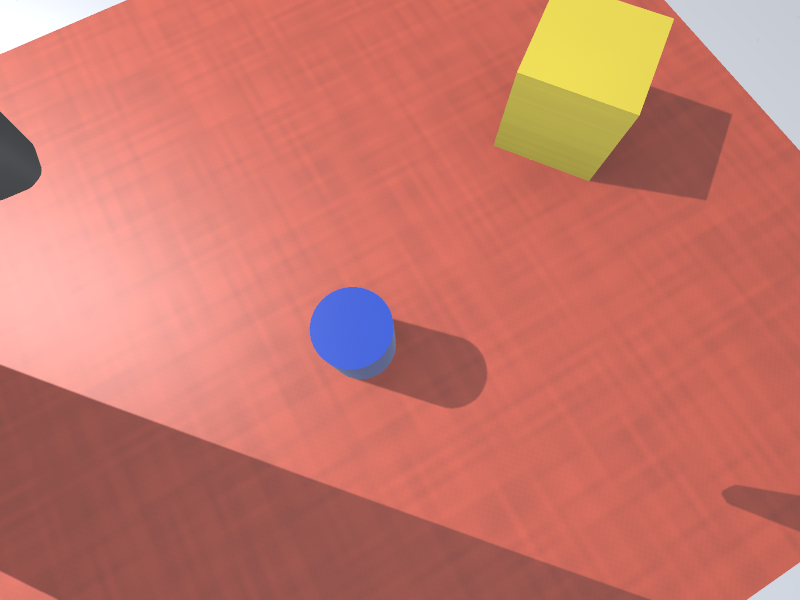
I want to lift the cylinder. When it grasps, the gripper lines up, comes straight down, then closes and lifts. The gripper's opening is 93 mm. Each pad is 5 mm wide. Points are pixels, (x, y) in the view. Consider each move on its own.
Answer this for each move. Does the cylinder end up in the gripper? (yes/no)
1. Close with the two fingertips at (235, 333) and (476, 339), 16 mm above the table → yes
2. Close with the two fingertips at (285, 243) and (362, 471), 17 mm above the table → no
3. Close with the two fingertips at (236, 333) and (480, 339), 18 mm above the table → yes
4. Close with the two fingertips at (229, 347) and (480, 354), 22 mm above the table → yes
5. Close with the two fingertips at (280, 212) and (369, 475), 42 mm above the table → no
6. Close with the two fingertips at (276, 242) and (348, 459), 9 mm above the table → no
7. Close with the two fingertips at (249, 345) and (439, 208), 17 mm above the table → no
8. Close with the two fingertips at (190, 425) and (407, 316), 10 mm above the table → yes
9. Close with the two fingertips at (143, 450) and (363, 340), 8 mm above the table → no
